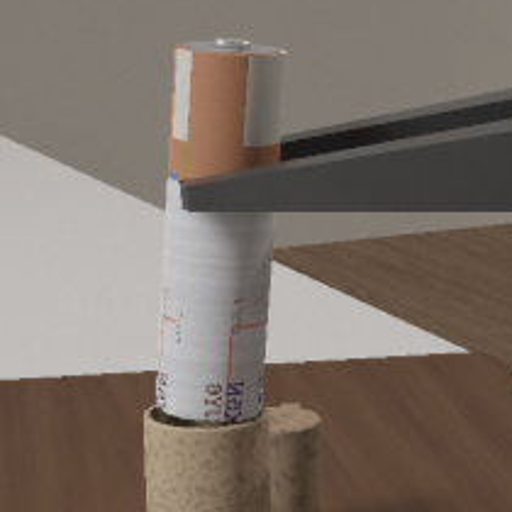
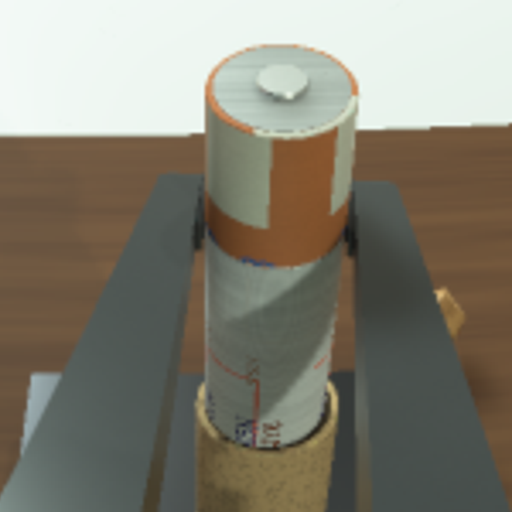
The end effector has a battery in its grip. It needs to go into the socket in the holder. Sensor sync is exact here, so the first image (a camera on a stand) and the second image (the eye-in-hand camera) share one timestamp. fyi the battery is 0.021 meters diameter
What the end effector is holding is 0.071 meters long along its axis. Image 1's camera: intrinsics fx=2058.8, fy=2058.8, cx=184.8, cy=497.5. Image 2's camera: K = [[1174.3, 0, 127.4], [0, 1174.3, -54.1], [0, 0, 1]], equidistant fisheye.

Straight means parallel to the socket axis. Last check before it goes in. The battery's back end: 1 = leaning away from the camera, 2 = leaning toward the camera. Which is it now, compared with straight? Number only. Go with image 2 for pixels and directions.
2

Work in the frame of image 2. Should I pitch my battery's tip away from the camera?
No.
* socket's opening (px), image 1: [206, 412]
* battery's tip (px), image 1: [208, 407]
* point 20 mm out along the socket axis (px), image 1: [203, 313]
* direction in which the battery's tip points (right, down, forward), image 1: [-0.06, 0.95, 0.31]
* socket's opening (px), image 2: [267, 402]
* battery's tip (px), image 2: [264, 400]
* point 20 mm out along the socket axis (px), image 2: [273, 322]
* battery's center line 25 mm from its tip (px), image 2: [270, 307]
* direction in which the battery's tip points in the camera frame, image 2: [0.04, 0.86, 0.51]
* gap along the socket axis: 0.0010 m
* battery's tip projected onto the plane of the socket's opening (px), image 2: [264, 403]
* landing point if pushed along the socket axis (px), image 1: [208, 412]
